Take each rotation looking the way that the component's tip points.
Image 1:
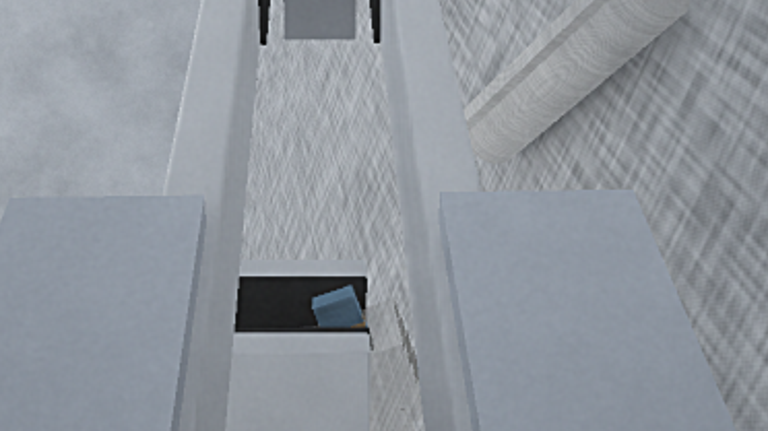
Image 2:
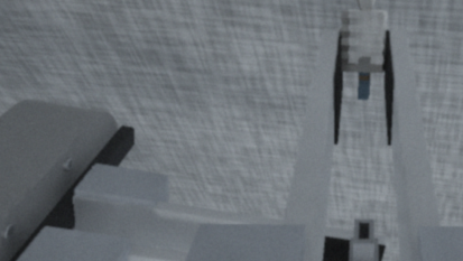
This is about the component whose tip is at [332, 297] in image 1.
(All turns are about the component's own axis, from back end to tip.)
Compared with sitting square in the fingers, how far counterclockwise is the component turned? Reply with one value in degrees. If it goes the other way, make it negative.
-5
